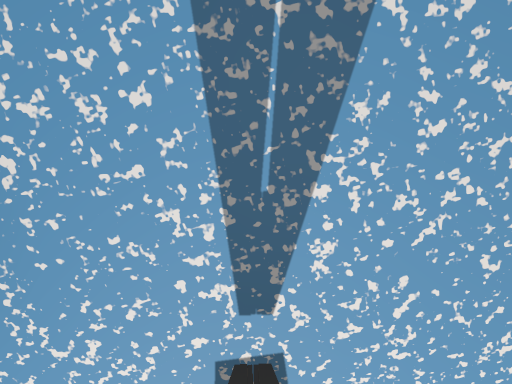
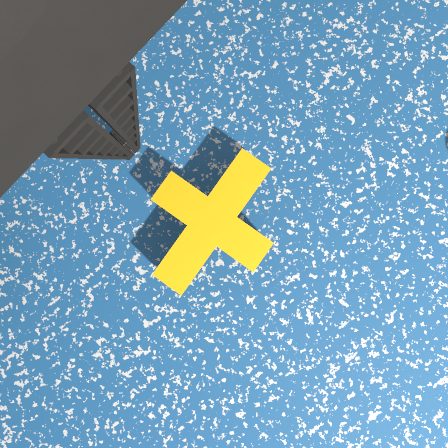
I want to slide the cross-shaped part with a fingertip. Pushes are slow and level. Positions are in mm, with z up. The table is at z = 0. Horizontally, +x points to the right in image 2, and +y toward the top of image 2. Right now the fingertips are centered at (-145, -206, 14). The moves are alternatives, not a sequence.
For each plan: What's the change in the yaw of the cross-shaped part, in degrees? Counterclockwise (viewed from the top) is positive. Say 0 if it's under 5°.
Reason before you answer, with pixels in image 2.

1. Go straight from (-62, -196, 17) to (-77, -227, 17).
Center of mass: (212, 222)
Path: (257, 131) to (234, 179)
Looking along the push, its line passes 1 mm left of the center of mass.
That leaves almost no lever to turn it.
Answer: 0

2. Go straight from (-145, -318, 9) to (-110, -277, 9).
Center of mass: (212, 222)
Path: (128, 319) to (184, 257)
Looking along the push, its line passes 1 mm right of the center of mass.
That leaves almost no lever to turn it.
Answer: 0
